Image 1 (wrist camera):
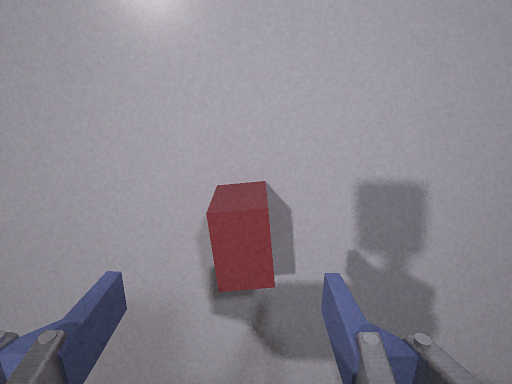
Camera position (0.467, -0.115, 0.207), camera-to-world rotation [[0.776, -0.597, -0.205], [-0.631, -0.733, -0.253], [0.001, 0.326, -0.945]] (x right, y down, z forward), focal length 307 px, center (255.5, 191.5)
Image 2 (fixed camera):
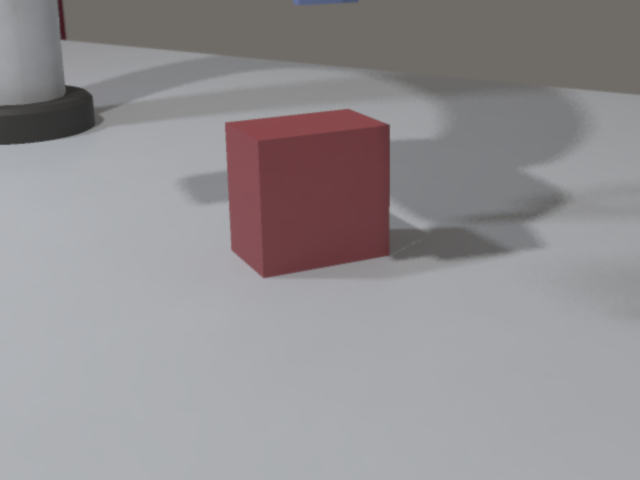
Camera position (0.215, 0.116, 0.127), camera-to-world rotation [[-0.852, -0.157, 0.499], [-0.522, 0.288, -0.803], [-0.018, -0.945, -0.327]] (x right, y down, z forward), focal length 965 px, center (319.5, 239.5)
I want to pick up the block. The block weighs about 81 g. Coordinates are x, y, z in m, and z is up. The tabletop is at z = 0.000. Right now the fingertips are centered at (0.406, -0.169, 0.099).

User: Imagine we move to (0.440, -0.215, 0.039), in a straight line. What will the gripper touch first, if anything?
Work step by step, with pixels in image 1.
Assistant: Path of the gripper's tip: (223, 291) to (323, 248)
Height above the table: 0.099 m to 0.039 m
After 0.067 m, a finger hits the block at (236, 268).
Answer: The block

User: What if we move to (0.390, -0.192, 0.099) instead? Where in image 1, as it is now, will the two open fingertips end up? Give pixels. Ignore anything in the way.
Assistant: (137, 342) and (323, 343)

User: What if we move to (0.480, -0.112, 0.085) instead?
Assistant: (162, 56) and (389, 58)

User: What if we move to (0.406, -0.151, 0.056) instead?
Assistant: (131, 217) and (286, 218)
